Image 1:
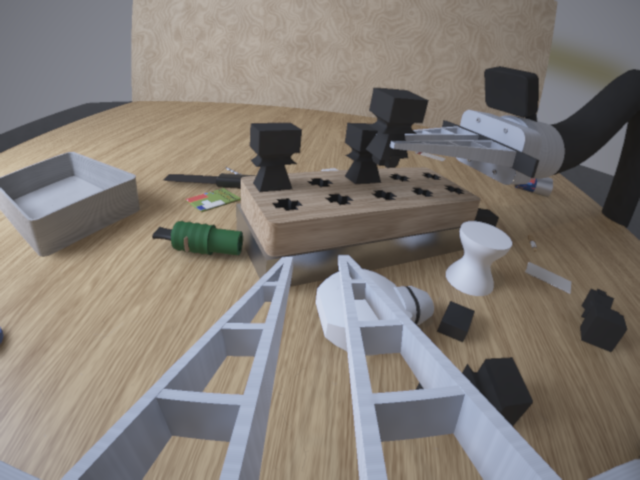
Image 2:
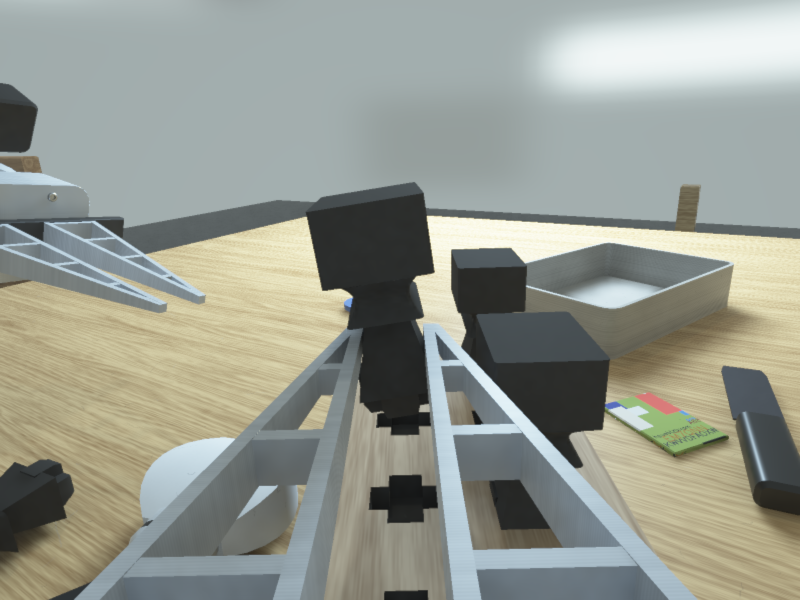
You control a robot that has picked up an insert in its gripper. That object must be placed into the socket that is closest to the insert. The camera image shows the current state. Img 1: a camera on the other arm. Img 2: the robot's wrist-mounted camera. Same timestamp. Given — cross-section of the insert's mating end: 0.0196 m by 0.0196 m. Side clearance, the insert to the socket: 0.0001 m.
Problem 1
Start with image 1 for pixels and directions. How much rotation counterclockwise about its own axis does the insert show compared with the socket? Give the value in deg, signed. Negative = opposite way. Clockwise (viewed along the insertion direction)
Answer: +2
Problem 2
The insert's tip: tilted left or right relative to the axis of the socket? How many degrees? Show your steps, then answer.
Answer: Tip at [385, 163]
50 mm back along its center line: [399, 100]
If it were straight, that would be at [395, 98]
The difference has a component of 4.2 px right
At about 1.4 px/mm, that's 4.2 / 1.4 = 3.0 mm
Its upper end leans asin(3.0 / 50) = 3° that way, so its tip points left
Answer: Left, 3°
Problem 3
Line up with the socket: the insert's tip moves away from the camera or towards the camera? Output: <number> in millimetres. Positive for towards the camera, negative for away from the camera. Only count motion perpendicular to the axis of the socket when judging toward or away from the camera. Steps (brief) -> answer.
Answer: Image 1: tip at [385, 163], socket at [384, 195]
Image 2: tip at [402, 401], socket at [405, 497]
Let g be the gap along the axis, d the offset away from image 1's camera, and s the offset to the right in image 1
s ≈ -4.0 mm
In image 1 it looks 24.1 mm out along the axis: 0.93 g + 0.37 d = 24.1
In image 2 it looks 0.0 mm across the axis (right is positive): 0.78 d - 0.63 s = 0.0
Solving: g = 27.2 mm, d = -3.2 mm
Answer: -3.2
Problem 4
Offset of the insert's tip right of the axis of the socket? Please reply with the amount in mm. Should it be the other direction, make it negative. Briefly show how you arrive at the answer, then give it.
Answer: Tip at [385, 163], socket at [384, 195]
Gap along the axis ≈ 27.2 mm
Pushed straight in, it lands at [379, 195]
Its miss has a component of 5.0 px left
Scale that way ≈ 1.25 px/mm
Offset = 5.0 / 1.25 = 4.0 mm
Answer: -4.0
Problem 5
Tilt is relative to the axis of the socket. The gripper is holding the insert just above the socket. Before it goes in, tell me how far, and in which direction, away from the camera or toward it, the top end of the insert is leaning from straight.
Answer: 6 degrees, toward the camera
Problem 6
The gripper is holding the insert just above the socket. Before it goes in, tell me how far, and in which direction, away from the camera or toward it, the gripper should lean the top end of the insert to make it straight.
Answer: 6 degrees, away from the camera
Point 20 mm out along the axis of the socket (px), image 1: [388, 171]
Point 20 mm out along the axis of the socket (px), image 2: [403, 434]
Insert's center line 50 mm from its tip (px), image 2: [370, 218]
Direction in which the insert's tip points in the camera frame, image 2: [0.16, 0.94, 0.29]
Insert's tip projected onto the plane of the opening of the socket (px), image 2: [405, 485]
